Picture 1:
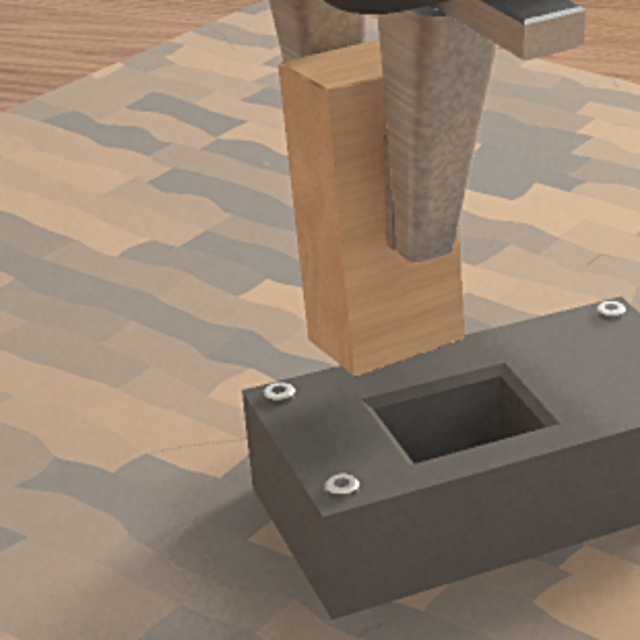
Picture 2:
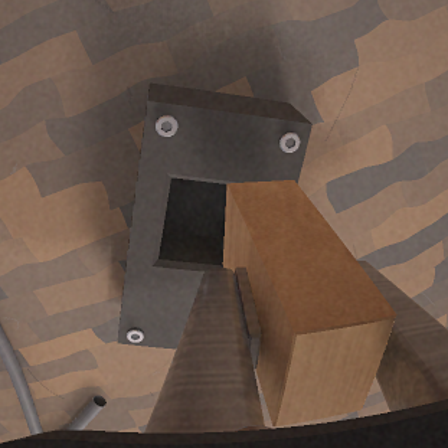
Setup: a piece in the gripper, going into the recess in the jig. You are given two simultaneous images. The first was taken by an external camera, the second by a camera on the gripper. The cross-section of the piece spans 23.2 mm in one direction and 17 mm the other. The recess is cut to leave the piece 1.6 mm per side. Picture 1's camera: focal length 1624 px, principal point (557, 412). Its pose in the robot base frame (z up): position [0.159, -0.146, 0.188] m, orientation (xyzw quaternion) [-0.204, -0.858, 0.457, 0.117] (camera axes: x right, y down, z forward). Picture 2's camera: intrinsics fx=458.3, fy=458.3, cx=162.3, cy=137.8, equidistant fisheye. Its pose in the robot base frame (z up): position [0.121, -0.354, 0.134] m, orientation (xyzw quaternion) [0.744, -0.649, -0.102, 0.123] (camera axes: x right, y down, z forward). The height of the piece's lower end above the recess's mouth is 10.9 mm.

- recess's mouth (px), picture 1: (459, 411)
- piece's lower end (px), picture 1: (386, 340)
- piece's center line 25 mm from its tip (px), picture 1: (376, 215)
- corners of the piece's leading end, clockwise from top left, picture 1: (308, 341), (416, 305), (465, 339), (354, 378)
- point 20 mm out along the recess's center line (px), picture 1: (457, 317)
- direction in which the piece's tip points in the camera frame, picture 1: [0.02, 0.86, 0.52]
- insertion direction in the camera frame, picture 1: [-0.01, 0.83, 0.55]
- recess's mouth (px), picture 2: (200, 227)
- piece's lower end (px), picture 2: (257, 222)
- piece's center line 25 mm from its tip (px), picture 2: (286, 280)
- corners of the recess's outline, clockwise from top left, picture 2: (171, 180), (245, 188), (226, 269), (158, 262)
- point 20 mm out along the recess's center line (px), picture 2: (207, 267)
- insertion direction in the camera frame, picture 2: [-0.01, -0.32, 0.95]
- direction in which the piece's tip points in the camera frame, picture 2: [-0.06, -0.32, 0.95]
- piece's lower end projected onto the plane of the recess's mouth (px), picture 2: (249, 203)
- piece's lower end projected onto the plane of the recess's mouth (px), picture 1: (389, 390)

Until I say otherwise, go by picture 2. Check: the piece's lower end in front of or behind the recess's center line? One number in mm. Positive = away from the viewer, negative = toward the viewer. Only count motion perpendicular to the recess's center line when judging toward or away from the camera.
-2.9

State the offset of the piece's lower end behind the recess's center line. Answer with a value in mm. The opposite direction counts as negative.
-2.9

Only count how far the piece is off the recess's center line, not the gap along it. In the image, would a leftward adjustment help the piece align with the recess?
Yes

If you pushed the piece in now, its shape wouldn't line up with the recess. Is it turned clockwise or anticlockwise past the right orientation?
It's turned anticlockwise past it.

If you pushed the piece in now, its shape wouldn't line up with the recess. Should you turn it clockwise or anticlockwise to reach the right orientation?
Turn it clockwise.

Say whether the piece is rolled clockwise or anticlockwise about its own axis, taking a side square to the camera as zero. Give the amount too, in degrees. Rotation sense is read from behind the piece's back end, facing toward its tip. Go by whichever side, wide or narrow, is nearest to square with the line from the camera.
27 degrees clockwise

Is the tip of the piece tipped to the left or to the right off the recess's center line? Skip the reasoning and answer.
left
